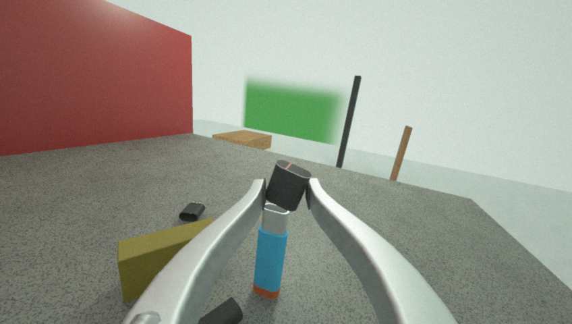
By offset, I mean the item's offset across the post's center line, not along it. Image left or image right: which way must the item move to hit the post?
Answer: Image left
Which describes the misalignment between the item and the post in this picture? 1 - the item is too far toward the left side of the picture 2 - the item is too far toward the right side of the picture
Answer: 2
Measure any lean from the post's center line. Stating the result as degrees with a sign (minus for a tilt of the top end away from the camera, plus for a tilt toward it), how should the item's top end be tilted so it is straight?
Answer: -3.7°
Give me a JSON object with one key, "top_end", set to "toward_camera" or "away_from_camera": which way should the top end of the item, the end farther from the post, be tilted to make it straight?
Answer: {"top_end": "away_from_camera"}
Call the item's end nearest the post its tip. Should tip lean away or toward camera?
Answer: toward
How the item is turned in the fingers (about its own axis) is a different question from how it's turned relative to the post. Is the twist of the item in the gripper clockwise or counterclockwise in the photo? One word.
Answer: clockwise
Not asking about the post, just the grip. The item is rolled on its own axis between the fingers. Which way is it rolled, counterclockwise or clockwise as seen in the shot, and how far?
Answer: Clockwise, 17.6°
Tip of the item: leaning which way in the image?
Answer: Left
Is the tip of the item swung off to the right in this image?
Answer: No.
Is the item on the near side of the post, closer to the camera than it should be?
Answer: Yes
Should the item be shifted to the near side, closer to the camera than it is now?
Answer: No
